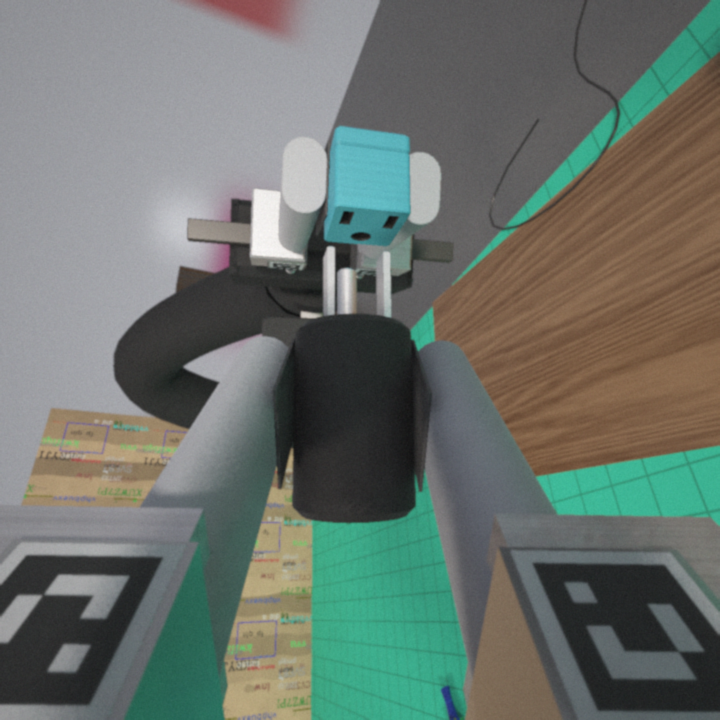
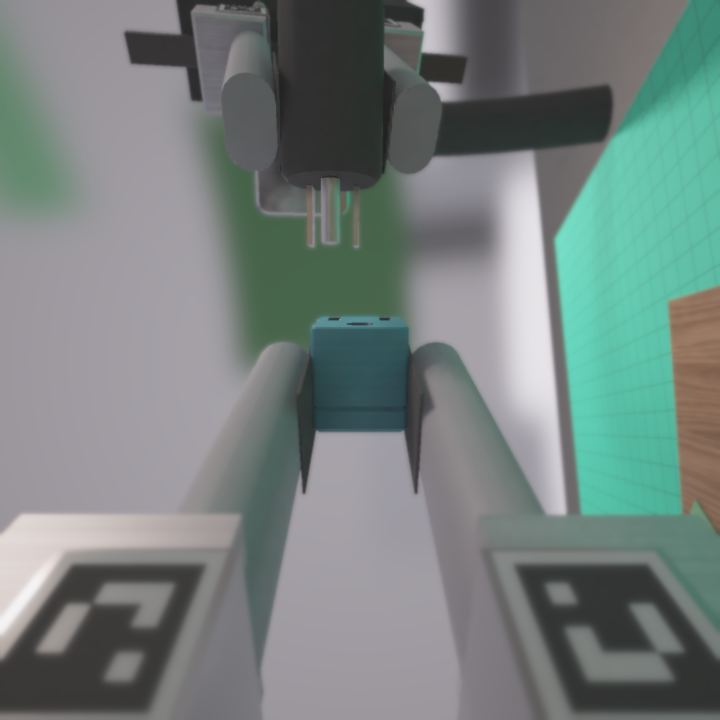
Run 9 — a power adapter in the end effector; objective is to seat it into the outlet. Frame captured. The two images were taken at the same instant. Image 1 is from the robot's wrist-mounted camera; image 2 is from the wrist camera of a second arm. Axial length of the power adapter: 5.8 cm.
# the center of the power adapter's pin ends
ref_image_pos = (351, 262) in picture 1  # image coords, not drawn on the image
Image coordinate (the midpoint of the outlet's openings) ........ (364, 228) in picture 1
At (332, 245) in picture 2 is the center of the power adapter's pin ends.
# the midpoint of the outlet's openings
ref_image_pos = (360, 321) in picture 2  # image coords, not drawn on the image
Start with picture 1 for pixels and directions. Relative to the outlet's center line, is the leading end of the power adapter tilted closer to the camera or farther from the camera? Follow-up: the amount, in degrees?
1° farther
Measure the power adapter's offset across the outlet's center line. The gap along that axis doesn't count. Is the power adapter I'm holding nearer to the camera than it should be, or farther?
It's nearer than it should be.
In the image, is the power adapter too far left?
Yes
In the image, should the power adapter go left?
No
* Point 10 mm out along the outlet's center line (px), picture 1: (364, 260)
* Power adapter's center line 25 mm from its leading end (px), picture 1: (352, 364)
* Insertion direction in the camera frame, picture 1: [0.00, -0.99, 0.16]
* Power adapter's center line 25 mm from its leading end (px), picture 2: (332, 147)
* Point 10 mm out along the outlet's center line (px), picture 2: (360, 278)
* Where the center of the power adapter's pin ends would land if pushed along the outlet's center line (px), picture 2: (333, 314)
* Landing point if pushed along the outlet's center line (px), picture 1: (352, 190)
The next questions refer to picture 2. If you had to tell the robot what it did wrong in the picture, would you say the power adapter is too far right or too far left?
I'd say it's too far left.
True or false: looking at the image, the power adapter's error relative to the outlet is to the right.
False
